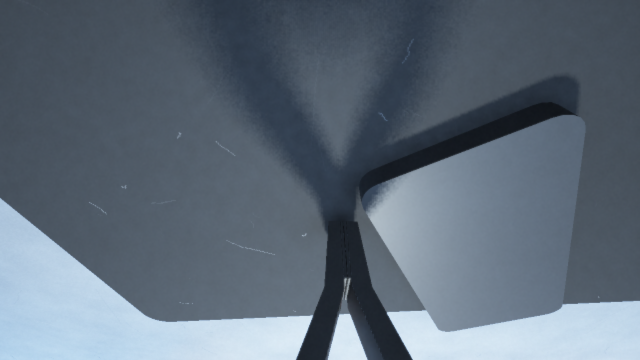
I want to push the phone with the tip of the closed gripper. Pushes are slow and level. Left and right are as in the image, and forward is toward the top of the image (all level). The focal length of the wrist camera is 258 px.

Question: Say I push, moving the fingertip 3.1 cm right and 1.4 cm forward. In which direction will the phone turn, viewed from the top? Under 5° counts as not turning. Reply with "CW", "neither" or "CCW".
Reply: CW
